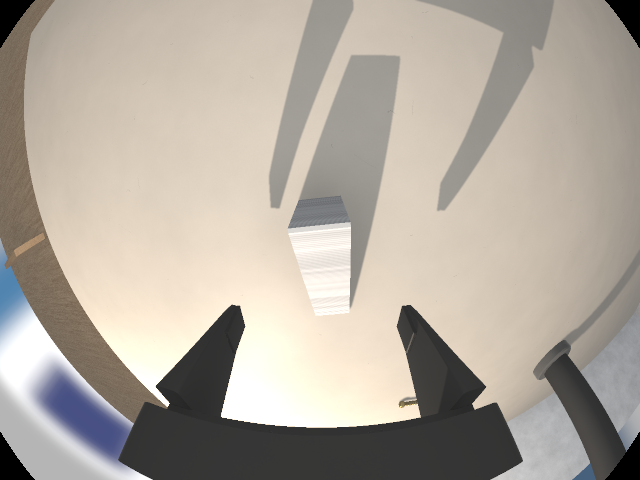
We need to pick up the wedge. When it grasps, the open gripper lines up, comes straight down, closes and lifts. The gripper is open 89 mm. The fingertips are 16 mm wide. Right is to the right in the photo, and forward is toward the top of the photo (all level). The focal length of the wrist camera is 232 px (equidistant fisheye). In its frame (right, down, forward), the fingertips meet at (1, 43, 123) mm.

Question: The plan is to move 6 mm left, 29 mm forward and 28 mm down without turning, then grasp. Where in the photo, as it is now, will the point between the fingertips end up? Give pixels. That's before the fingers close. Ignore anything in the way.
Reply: (311, 249)

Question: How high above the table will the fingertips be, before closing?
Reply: 10 mm

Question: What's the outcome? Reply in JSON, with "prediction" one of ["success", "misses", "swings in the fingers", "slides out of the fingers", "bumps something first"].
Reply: {"prediction": "success"}
